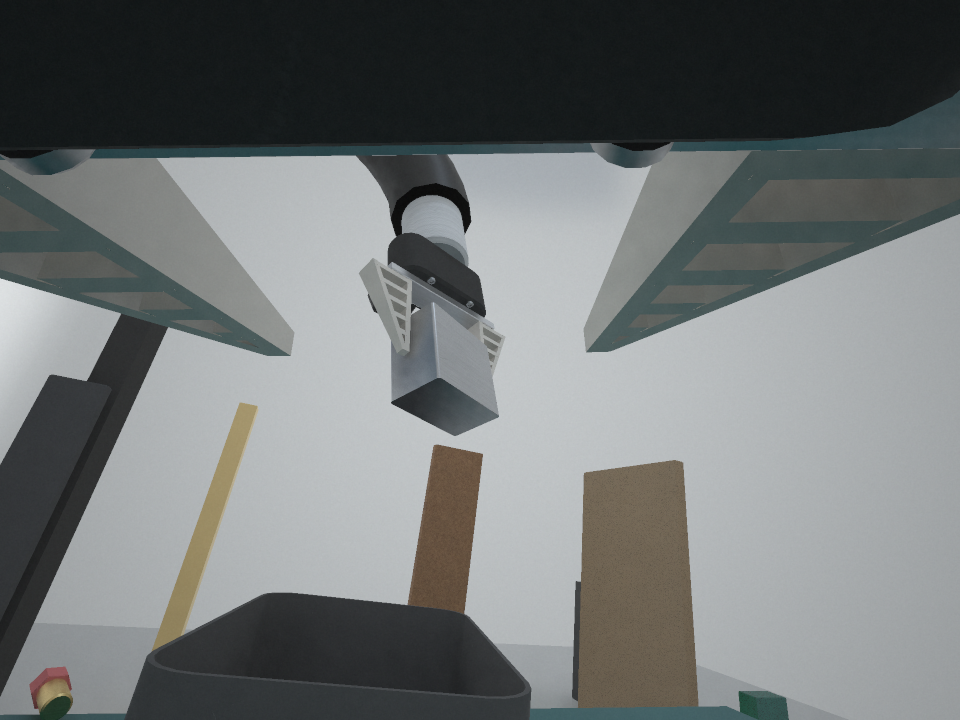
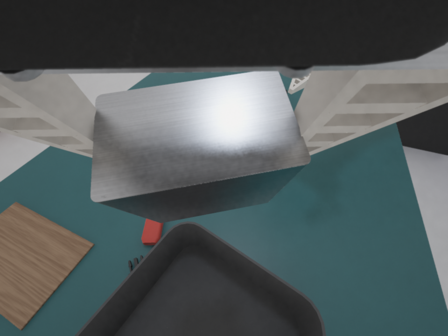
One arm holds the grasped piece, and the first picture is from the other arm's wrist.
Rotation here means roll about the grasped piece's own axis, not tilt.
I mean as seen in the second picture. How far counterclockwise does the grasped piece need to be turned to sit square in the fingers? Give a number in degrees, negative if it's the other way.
-10.0
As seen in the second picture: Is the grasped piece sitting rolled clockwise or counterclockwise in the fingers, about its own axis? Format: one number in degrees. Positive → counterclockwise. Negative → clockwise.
+10.0
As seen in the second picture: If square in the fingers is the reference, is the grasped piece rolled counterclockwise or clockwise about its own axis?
Counterclockwise
